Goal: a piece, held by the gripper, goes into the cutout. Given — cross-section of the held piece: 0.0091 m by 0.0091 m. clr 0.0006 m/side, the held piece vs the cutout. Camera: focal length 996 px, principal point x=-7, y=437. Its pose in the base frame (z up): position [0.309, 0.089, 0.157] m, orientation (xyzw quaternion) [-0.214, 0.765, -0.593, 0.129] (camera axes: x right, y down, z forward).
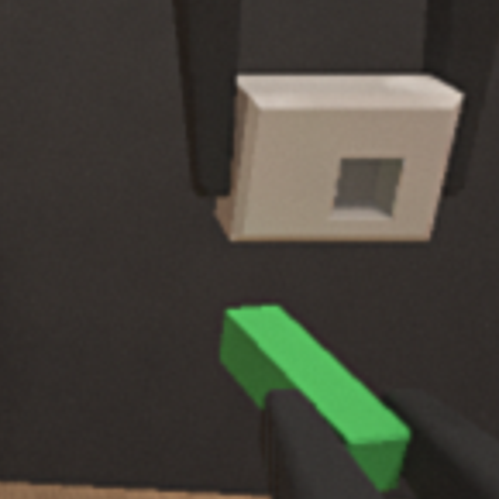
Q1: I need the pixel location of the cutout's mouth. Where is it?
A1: x=367, y=189
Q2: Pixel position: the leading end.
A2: x=246, y=331
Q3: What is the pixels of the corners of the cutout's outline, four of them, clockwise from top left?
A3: x=341, y=158, x=404, y=158, x=391, y=219, x=331, y=219
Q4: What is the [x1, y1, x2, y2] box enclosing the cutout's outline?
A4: [331, 158, 404, 219]
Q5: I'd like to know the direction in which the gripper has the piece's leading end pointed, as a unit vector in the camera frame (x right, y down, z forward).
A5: [-0.19, -0.52, 0.83]
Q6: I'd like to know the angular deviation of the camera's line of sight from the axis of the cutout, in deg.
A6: 26 degrees
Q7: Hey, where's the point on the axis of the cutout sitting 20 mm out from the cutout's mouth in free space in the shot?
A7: x=409, y=230
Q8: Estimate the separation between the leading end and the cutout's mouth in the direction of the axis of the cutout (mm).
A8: 11.6 mm
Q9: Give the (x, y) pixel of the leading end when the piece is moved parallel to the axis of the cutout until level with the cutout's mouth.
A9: x=233, y=303
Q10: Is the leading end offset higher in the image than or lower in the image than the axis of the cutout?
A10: lower
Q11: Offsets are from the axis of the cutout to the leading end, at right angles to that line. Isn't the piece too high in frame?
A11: No
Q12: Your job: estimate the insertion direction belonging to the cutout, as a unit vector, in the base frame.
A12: [0.47, -0.84, 0.28]
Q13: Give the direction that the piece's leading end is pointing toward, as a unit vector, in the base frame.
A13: [0.63, -0.73, 0.27]
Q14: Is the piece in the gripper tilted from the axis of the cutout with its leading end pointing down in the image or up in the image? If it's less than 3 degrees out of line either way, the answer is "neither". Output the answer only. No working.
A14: neither
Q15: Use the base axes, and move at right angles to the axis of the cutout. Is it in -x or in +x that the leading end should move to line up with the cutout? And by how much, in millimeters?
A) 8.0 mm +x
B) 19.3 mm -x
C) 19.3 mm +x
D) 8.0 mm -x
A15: B
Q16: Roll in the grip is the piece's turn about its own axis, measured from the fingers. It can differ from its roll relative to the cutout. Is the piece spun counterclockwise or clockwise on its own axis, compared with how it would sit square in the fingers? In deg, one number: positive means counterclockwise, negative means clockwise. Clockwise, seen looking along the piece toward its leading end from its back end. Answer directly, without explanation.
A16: 0
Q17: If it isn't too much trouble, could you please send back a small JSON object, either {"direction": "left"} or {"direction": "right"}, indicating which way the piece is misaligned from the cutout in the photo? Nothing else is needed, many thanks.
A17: {"direction": "left"}
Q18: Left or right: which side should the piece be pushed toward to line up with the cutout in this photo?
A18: right
